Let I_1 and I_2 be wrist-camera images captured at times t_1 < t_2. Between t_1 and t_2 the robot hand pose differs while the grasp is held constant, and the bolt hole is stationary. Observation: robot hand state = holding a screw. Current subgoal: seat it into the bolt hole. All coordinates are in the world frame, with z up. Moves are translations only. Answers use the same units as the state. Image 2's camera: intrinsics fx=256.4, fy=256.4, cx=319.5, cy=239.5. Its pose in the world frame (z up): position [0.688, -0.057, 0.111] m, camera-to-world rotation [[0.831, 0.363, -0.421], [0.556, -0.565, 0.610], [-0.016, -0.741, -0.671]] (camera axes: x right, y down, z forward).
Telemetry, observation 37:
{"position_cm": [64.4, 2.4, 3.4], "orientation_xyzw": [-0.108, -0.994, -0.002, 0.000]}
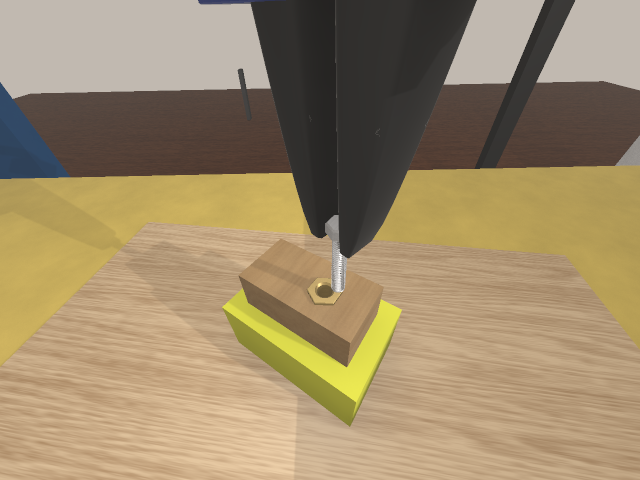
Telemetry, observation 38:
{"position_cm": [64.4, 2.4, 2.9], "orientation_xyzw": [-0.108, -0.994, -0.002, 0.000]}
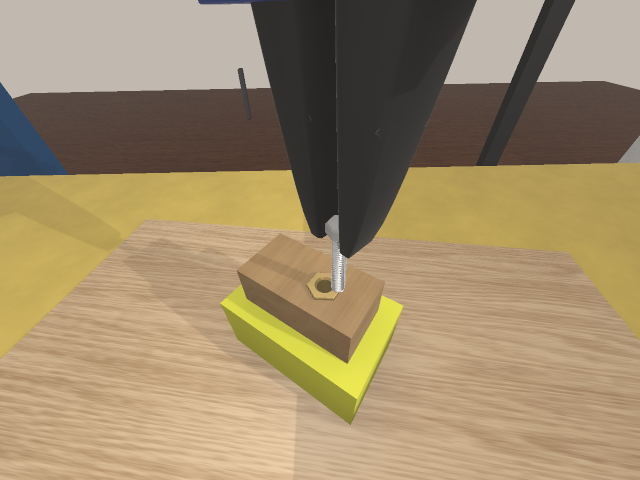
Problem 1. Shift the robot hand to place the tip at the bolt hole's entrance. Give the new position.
[63.5, 2.3, 2.6]

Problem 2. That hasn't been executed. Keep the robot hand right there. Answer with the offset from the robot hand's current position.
[0.0, 0.0, 0.0]
